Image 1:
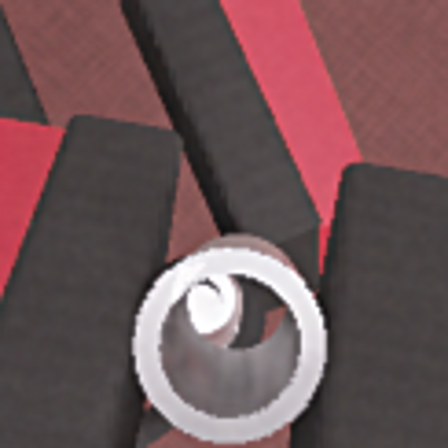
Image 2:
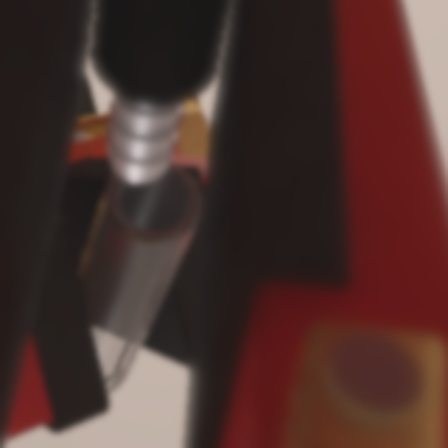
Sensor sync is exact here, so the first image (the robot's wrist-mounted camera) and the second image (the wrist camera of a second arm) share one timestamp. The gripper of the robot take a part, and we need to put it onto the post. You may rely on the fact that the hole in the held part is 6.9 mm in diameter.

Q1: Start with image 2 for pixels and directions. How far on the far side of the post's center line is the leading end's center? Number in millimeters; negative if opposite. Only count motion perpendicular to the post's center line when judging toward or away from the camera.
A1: 2.1

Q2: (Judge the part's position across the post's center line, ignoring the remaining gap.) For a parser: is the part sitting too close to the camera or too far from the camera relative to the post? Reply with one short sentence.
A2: It is too far from the camera.

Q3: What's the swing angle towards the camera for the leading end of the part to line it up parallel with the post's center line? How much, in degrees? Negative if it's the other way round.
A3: -9

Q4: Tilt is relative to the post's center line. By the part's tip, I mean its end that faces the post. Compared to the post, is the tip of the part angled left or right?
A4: Right.

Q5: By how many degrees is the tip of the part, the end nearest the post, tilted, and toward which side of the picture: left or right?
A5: 6° to the right

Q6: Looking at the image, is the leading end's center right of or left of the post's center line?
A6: Right

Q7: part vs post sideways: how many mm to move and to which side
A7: 1.9 mm, left

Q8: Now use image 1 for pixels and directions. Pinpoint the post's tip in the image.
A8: (200, 298)

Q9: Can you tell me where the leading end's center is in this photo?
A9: (237, 300)

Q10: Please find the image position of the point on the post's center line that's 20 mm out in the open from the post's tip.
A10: (200, 257)

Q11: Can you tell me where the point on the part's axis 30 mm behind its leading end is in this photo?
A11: (232, 332)

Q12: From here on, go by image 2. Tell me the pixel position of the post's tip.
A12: (139, 159)

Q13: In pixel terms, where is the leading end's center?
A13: (154, 197)

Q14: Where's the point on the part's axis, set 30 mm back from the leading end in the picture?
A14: (103, 328)

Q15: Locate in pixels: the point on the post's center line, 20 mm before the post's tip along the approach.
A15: (118, 291)

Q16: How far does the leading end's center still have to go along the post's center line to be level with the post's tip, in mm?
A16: 7.7 mm

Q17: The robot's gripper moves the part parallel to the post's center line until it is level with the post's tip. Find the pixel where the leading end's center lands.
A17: (163, 144)

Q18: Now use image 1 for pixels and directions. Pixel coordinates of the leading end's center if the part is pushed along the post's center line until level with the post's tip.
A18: (235, 313)
